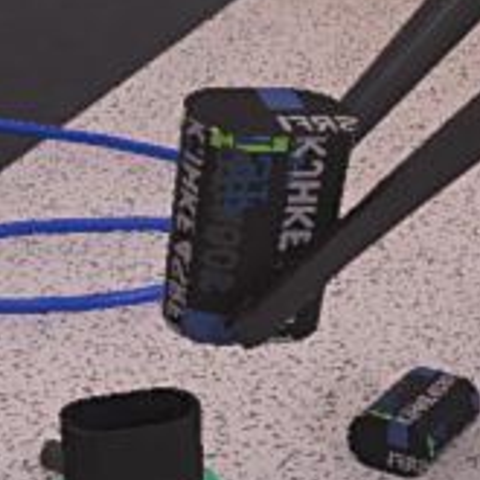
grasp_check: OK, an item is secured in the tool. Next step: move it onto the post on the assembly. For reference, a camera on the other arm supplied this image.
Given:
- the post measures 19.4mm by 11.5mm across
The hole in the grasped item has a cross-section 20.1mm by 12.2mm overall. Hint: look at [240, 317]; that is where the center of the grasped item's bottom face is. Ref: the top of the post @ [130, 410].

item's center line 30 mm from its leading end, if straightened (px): [237, 109]
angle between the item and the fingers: 45 degrees
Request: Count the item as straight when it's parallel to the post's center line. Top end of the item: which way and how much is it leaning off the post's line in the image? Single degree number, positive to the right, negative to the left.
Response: 8°
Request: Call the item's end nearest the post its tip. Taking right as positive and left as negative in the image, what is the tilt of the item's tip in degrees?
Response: -8°
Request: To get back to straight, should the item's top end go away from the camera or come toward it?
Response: Away
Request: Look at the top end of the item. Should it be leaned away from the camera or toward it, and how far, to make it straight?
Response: Away from the camera, 7 degrees
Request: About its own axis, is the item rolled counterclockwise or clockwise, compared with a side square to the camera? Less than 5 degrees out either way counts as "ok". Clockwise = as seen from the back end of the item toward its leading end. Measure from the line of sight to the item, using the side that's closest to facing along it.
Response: counterclockwise
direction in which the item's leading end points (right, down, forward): [-0.14, 0.75, 0.65]
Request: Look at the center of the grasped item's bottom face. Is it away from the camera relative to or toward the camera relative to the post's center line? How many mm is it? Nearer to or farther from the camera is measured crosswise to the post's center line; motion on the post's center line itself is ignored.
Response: away, 20.4 mm
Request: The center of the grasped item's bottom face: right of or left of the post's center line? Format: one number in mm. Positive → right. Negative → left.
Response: 15.9
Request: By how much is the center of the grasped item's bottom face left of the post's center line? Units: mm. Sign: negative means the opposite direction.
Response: -15.9
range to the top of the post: 21.5 cm
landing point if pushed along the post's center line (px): [240, 342]
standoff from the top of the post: 4.0 mm
